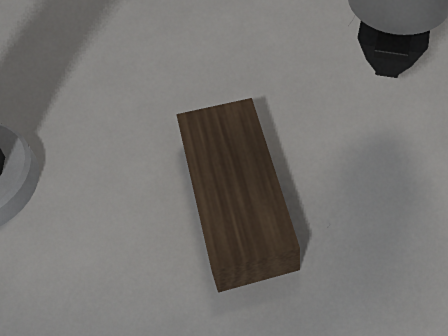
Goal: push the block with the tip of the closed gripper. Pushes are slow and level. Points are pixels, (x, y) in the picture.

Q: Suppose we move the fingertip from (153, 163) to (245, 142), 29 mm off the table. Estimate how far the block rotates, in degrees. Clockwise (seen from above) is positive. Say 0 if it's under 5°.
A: 39
